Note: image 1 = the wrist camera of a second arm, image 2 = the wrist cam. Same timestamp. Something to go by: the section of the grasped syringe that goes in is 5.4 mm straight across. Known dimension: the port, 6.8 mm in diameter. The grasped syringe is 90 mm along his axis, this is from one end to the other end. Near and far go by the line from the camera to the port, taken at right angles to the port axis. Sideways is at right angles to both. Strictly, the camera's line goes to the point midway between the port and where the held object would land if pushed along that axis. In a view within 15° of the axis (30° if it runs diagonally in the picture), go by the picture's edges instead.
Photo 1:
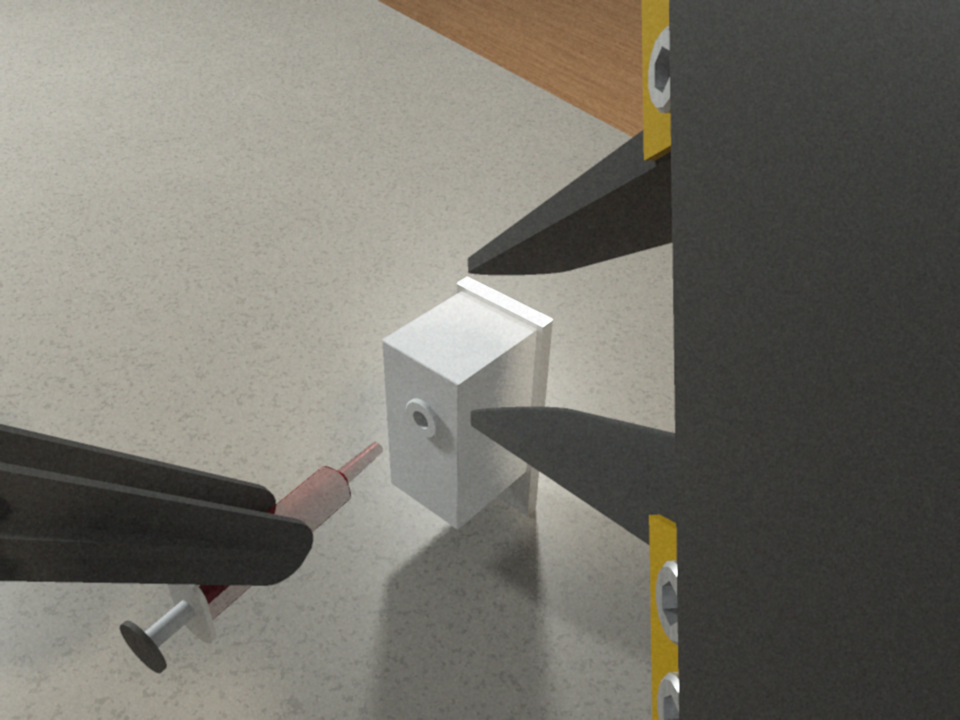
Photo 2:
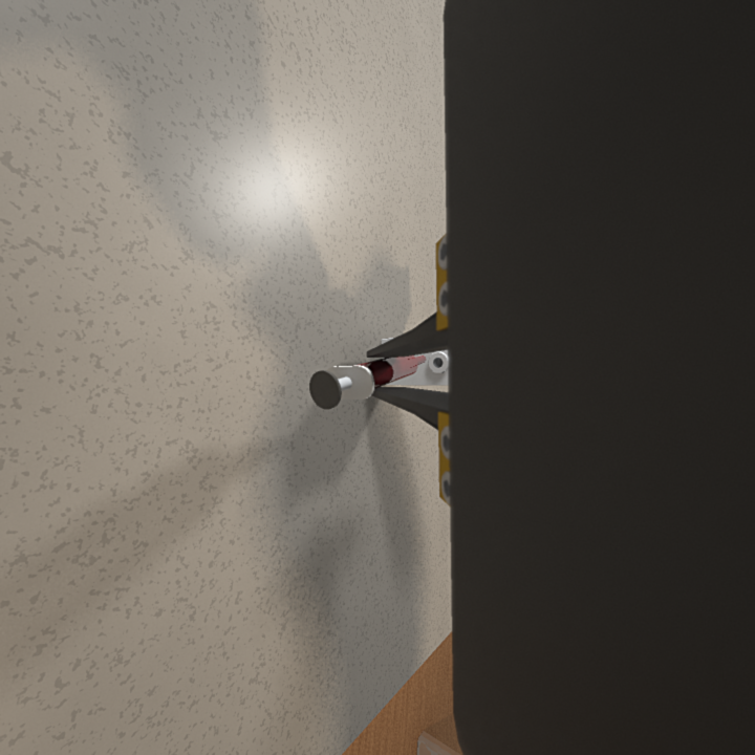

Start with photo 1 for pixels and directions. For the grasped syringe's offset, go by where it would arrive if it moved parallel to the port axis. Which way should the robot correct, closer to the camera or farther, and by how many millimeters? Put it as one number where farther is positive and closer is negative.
-4 mm

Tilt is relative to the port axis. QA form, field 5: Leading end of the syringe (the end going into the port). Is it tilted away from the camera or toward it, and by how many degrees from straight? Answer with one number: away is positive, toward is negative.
3°

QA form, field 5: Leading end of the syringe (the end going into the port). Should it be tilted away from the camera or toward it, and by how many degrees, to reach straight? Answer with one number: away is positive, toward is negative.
-3°

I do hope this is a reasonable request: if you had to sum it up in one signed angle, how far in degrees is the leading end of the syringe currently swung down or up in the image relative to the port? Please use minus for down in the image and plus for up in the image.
+4°

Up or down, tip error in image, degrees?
Up 4°
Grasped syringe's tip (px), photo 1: (378, 447)
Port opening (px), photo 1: (420, 419)
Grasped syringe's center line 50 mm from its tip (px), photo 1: (260, 547)
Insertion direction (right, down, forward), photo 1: [0.66, -0.46, 0.60]
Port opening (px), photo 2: (438, 362)
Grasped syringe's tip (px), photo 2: (422, 359)
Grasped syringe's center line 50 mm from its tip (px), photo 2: (378, 373)
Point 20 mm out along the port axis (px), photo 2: (424, 364)
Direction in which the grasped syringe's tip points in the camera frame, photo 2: [0.56, -0.19, 0.81]
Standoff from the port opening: 16 mm
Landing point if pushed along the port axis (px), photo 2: (434, 358)
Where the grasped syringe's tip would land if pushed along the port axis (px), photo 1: (414, 421)
